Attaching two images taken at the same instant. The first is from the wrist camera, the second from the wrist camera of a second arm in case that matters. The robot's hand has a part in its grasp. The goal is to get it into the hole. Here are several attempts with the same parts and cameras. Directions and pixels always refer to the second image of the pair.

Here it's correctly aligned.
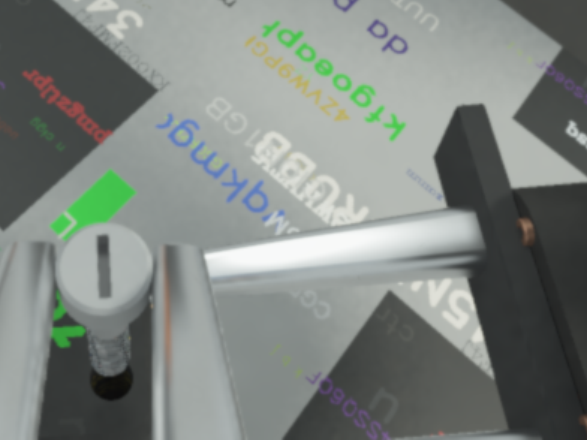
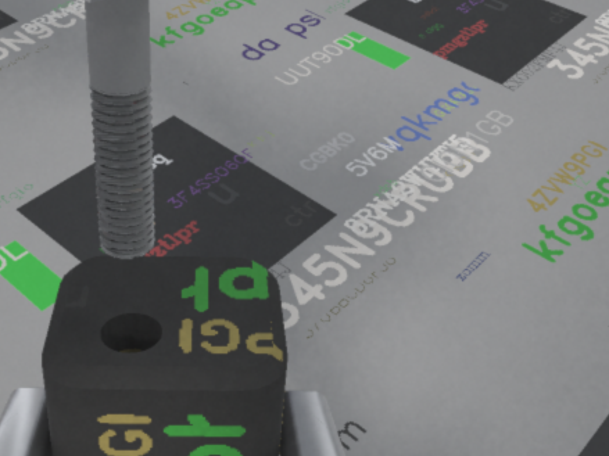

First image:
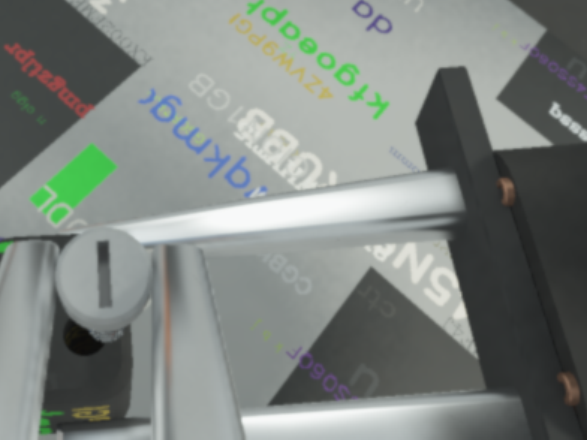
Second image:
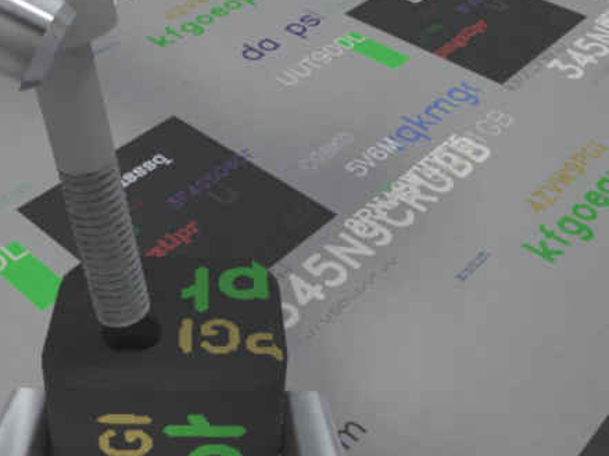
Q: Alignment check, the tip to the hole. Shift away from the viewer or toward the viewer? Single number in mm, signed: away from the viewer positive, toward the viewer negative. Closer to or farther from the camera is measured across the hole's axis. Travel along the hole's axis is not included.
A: 3

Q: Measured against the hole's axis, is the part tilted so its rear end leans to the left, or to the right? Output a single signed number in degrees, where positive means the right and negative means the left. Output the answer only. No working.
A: -9
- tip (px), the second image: [123, 310]
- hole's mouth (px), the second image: [131, 332]

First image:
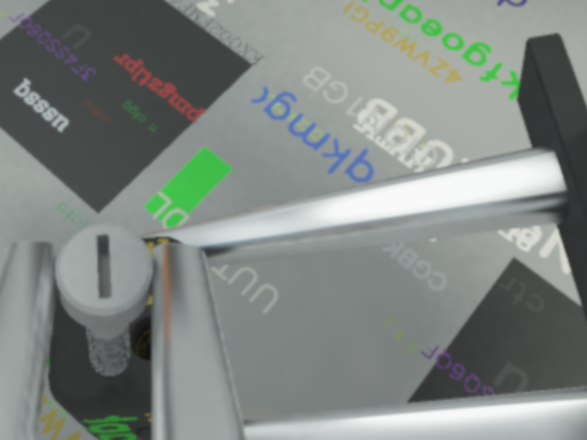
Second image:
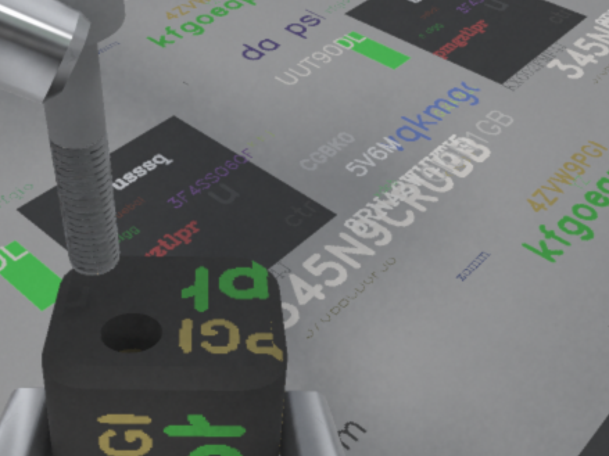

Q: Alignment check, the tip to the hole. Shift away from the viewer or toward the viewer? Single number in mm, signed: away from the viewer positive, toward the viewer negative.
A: -6

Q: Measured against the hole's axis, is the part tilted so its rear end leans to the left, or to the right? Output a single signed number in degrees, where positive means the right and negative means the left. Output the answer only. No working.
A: -2
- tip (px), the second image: [94, 258]
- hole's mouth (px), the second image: [131, 332]

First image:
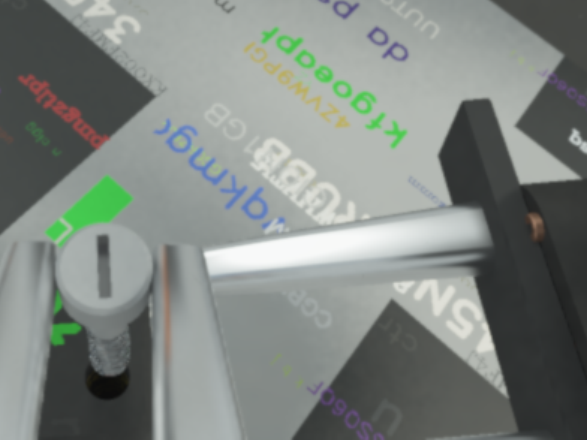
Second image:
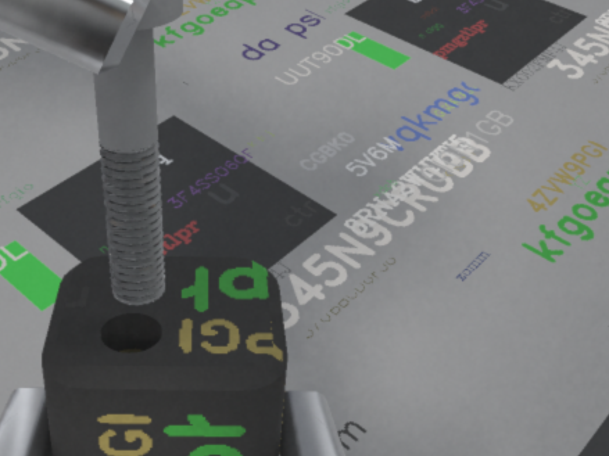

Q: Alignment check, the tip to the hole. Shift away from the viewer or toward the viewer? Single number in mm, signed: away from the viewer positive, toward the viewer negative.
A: 1

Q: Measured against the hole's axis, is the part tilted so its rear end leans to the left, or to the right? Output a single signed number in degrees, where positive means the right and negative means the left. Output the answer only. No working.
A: -1
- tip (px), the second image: [138, 290]
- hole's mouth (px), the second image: [131, 332]

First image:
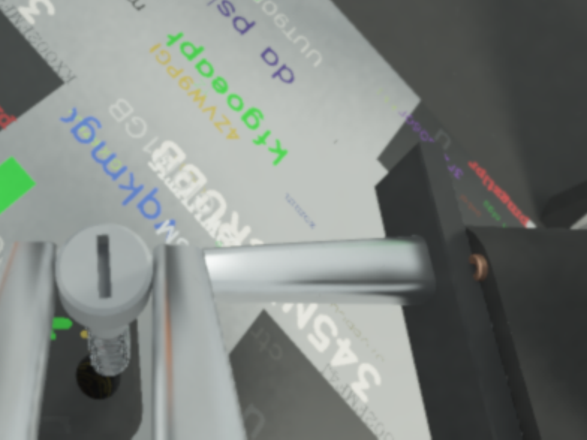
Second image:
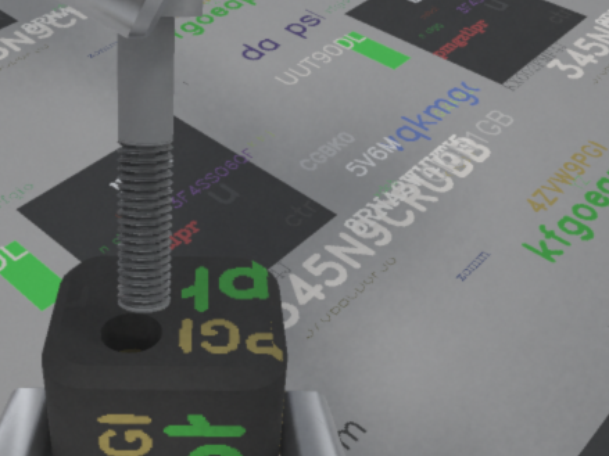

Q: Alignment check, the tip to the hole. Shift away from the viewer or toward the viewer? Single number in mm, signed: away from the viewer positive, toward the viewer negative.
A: 1

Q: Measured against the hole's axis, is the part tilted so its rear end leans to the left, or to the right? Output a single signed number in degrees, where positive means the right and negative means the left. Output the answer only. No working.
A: 2
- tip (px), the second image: [144, 303]
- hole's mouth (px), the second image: [131, 332]
